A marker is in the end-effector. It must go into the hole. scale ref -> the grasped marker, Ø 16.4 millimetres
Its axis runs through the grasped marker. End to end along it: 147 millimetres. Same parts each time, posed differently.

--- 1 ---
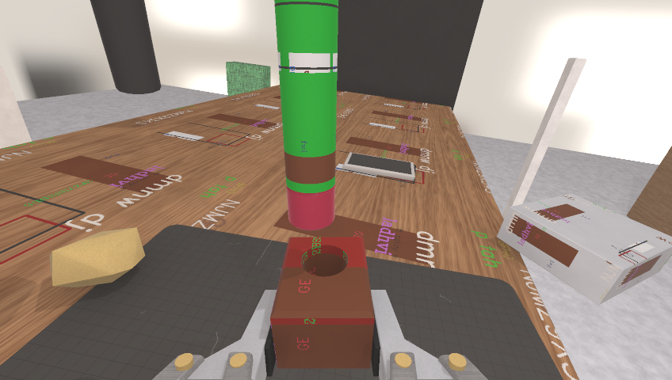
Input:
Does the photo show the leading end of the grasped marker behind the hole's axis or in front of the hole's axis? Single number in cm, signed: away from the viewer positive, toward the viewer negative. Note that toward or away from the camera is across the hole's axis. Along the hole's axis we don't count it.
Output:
+0.16

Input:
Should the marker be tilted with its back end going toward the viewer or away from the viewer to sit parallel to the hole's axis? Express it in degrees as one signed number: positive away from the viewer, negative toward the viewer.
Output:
-0.5

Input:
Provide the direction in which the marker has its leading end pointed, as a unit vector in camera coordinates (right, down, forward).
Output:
[-0.02, 0.90, 0.44]

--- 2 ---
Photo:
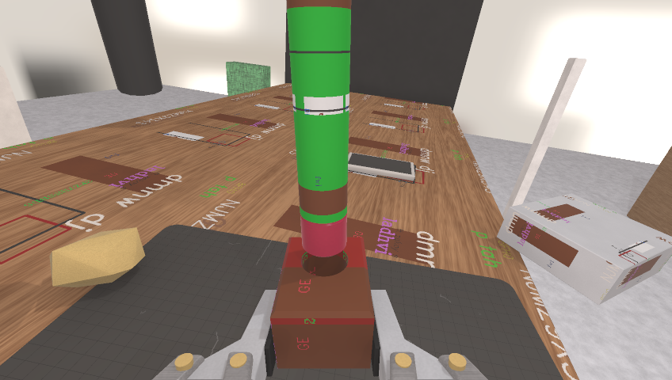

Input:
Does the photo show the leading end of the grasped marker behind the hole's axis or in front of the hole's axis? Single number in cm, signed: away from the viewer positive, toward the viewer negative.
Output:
+0.02

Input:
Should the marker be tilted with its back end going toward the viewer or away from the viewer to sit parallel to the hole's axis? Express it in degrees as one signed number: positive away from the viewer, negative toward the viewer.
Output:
0.0

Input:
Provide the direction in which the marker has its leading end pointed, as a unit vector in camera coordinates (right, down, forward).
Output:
[0.00, 0.89, 0.45]

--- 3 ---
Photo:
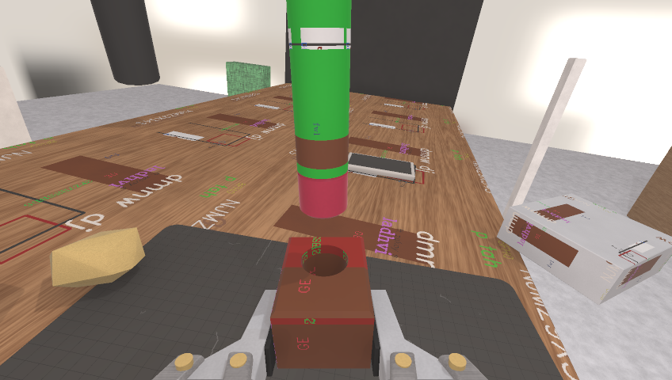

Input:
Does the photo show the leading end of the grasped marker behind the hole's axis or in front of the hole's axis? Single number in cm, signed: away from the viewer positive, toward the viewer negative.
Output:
0.00

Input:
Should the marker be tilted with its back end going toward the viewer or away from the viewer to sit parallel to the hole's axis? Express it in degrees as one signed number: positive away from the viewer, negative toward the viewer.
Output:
0.0

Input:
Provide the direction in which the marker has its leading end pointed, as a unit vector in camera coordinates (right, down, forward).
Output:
[0.00, 0.89, 0.45]

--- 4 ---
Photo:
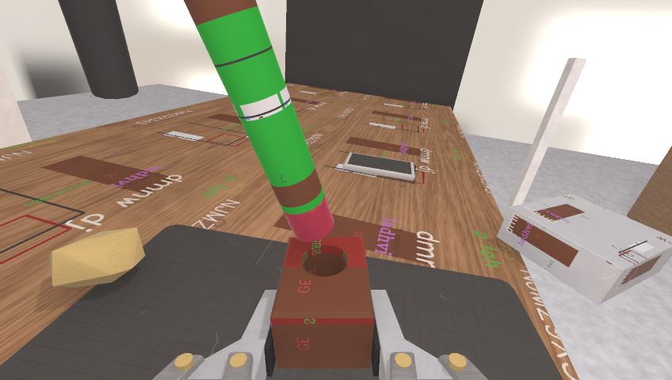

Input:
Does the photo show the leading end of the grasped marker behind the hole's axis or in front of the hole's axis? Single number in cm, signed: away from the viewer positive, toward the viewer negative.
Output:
+0.83

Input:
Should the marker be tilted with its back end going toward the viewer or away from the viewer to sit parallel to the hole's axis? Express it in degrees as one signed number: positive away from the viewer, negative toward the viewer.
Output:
+6.3

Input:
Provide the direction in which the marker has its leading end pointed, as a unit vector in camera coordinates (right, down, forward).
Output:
[0.26, 0.80, 0.54]

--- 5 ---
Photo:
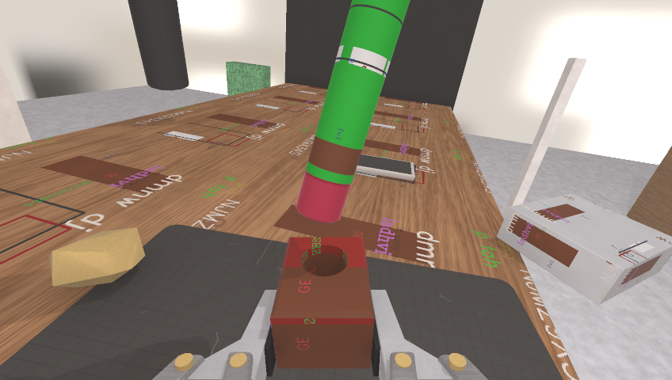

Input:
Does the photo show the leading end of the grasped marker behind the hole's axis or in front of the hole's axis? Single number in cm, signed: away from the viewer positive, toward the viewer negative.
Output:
+0.15

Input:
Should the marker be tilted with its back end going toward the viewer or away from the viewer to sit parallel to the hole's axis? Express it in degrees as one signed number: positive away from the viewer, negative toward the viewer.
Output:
-10.5

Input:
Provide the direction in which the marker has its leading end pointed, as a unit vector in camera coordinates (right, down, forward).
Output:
[-0.28, 0.92, 0.25]

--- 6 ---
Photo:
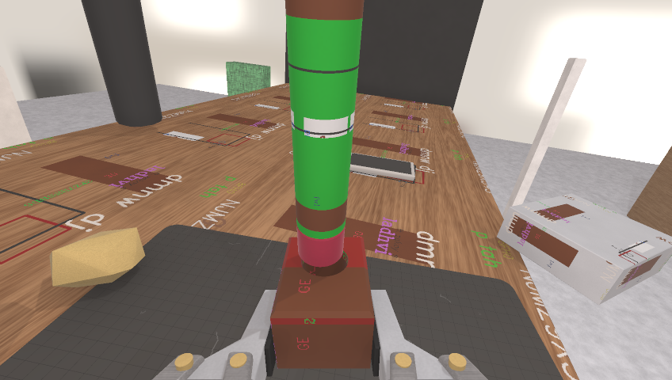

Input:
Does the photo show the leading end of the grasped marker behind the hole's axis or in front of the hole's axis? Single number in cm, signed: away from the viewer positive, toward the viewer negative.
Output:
-0.20

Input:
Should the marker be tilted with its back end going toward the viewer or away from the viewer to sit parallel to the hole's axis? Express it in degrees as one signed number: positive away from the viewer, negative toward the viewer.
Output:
+9.9

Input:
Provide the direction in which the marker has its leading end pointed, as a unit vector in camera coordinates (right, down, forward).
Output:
[-0.04, 0.80, 0.60]

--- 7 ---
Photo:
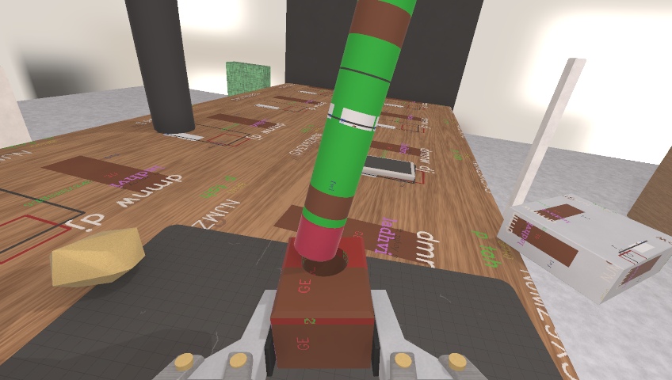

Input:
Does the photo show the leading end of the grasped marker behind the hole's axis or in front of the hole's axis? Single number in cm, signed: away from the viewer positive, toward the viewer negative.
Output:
+0.24

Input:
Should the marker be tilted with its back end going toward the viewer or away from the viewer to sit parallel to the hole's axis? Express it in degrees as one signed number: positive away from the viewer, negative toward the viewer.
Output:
-6.1

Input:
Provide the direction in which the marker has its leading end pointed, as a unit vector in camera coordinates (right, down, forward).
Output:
[-0.27, 0.91, 0.32]

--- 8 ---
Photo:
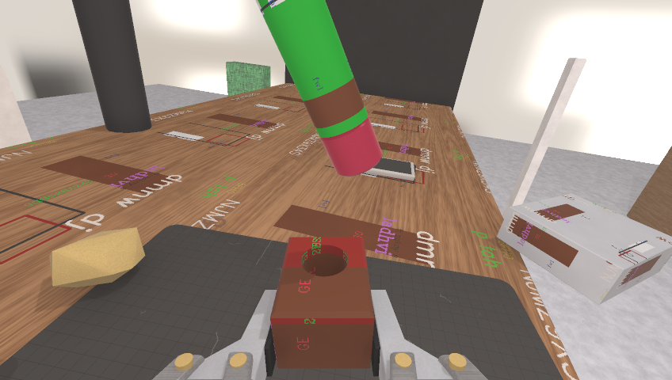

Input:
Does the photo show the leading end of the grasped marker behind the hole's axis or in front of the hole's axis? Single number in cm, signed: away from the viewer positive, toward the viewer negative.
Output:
+0.36

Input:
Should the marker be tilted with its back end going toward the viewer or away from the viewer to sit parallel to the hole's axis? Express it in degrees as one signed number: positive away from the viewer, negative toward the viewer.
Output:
+2.4

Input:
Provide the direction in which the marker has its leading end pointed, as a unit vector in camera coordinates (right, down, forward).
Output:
[0.39, 0.81, 0.44]
